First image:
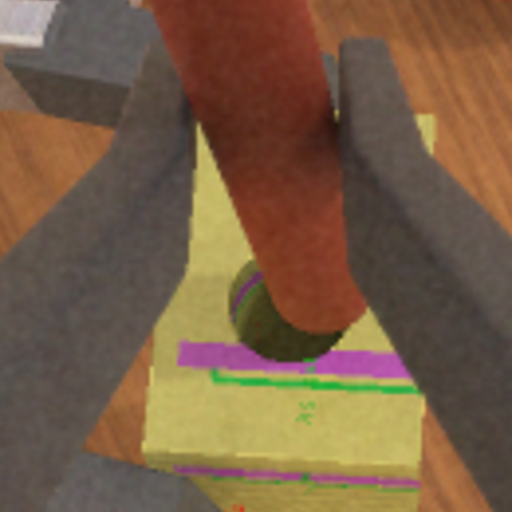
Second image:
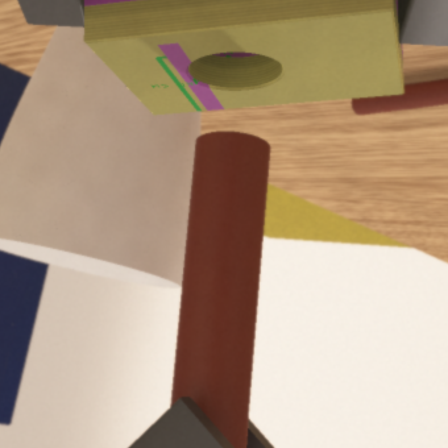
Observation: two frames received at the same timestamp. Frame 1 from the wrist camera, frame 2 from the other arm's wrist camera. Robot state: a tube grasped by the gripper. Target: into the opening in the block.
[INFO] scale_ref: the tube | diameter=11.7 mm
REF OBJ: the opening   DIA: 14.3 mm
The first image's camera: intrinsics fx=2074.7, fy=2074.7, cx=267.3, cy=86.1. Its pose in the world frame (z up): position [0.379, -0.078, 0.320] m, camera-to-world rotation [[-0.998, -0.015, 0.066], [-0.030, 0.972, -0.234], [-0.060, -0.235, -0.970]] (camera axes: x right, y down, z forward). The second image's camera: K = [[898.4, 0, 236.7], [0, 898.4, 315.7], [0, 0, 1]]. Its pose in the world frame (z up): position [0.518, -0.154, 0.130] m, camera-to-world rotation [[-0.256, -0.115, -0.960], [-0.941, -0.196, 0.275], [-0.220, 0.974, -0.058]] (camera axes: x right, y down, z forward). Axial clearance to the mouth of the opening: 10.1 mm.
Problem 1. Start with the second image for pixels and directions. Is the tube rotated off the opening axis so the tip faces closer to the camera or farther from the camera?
farther
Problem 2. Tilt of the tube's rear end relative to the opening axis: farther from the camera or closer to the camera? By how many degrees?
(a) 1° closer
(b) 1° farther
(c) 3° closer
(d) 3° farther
c
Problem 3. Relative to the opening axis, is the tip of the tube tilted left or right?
right
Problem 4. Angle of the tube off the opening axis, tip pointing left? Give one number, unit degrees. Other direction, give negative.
-5
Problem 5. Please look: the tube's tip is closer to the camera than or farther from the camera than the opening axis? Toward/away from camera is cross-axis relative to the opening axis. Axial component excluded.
farther
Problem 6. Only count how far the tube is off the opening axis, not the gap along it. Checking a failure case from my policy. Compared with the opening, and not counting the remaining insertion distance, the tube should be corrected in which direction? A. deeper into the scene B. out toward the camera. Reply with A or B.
B
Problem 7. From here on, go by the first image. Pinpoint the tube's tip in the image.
[322, 281]
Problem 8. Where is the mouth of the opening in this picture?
[290, 301]
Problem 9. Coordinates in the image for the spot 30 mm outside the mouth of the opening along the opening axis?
[278, 194]
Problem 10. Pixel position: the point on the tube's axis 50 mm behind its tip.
[264, 107]
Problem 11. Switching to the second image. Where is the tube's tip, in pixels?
[233, 145]
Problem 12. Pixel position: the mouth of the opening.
[235, 72]
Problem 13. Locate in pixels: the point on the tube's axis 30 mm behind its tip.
[216, 336]
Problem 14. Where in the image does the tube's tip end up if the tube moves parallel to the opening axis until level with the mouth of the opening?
[232, 82]
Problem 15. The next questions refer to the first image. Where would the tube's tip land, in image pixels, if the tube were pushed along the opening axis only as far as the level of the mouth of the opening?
[325, 314]
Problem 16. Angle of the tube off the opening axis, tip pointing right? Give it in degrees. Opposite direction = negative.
+5
